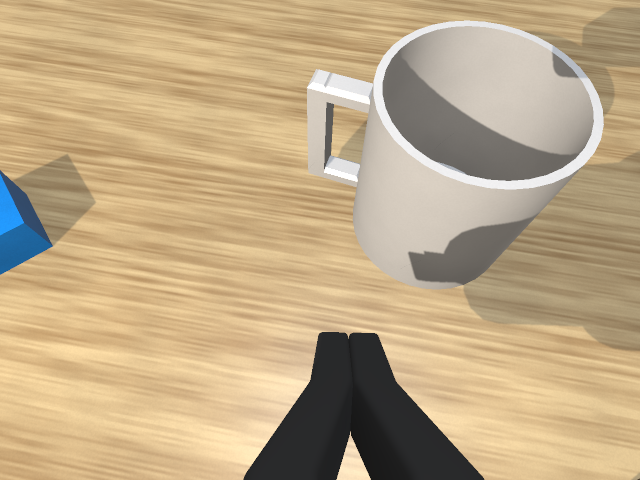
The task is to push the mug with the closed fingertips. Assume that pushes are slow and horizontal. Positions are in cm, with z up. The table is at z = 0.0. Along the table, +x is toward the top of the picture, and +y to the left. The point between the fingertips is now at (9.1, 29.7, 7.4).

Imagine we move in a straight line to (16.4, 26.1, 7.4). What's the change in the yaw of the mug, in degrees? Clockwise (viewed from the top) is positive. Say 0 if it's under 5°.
0

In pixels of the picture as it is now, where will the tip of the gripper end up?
(431, 172)

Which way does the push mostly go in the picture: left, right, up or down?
up
